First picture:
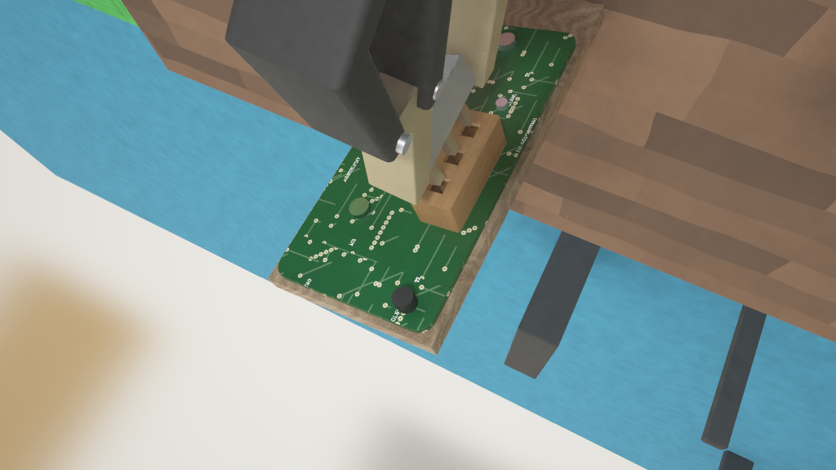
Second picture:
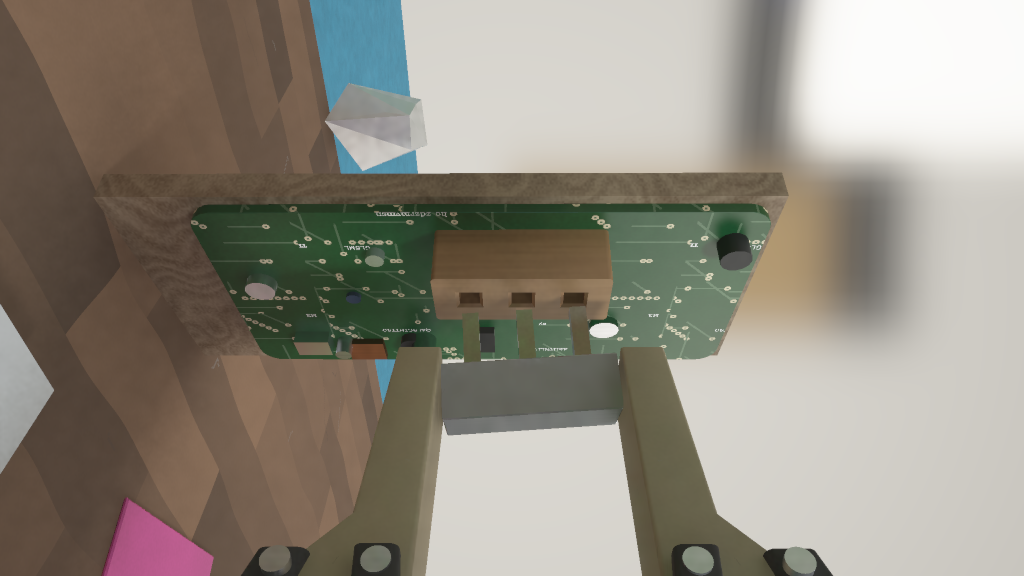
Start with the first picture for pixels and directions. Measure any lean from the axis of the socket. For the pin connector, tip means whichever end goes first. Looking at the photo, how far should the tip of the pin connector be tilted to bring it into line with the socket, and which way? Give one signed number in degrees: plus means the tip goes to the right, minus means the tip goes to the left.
-9.9°
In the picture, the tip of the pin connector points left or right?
right
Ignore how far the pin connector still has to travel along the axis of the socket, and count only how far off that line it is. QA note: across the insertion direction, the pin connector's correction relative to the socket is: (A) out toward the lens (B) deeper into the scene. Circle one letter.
B
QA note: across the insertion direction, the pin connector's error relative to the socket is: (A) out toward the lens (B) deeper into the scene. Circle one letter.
A
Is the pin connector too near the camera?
Yes
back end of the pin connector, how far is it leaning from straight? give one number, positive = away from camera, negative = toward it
+3.7°
